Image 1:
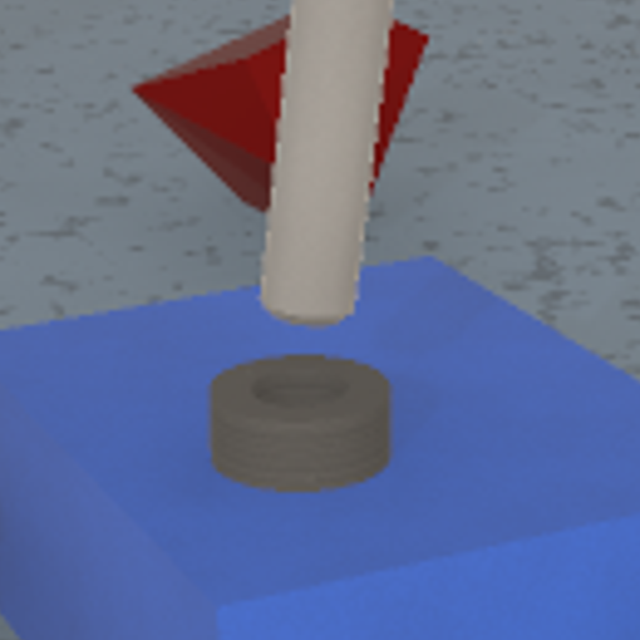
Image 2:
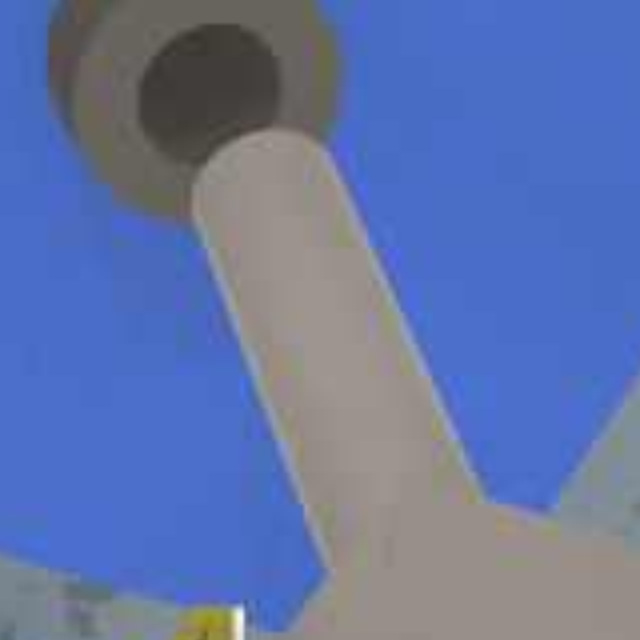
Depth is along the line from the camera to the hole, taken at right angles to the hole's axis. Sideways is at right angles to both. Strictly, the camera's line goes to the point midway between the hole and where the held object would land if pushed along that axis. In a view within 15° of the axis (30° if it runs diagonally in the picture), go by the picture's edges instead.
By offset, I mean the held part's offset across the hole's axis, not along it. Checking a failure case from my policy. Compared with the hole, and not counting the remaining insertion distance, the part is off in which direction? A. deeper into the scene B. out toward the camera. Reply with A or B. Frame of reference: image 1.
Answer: A

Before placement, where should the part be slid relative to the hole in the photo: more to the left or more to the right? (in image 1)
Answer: It should be slid more to the left.

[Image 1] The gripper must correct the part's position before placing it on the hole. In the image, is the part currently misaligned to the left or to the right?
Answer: To the right

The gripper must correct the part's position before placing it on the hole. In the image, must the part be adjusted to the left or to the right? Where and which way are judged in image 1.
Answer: To the left

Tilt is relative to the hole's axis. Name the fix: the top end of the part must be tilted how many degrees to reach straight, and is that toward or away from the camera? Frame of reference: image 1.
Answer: 3.3 degrees toward the camera

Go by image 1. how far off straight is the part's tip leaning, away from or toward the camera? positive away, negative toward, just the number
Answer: -3.3°

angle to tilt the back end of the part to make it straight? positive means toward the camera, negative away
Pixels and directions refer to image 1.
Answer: +3.3°

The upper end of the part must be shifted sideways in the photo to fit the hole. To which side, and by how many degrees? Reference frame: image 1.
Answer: Left, 7.4°
